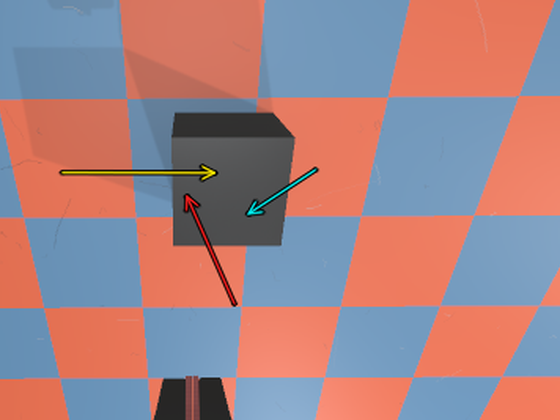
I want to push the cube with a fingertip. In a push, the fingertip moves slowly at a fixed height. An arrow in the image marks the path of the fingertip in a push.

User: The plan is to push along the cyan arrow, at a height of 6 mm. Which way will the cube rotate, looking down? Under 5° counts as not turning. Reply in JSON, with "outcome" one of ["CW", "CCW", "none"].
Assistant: {"outcome": "CW"}
